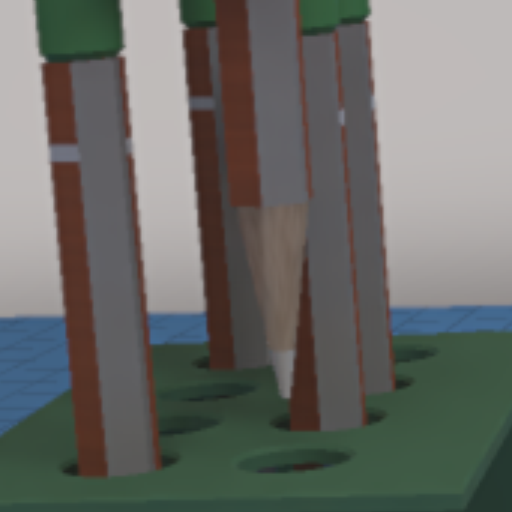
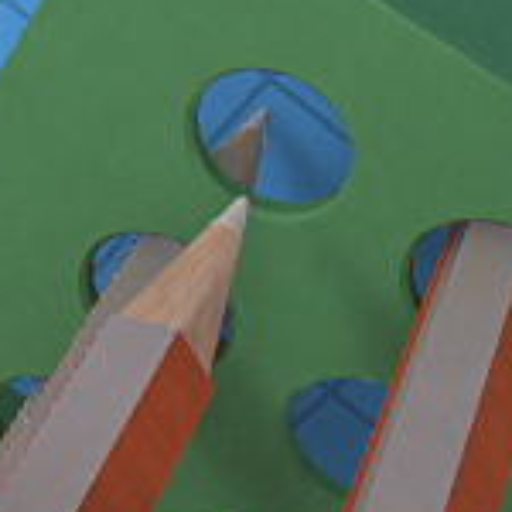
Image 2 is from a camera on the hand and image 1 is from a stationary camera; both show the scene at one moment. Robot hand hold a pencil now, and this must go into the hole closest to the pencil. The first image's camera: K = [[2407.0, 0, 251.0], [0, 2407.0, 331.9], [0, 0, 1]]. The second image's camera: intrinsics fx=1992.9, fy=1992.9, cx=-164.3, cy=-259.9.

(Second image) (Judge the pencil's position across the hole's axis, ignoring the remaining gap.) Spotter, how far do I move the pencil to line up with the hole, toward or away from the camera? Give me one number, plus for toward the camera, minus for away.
+1 mm
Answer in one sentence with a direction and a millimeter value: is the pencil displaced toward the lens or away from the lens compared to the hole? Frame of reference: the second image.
It is displaced 1 mm away from the lens.
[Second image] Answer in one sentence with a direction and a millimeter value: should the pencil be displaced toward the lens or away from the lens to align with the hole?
It should be displaced 1 mm toward the lens.
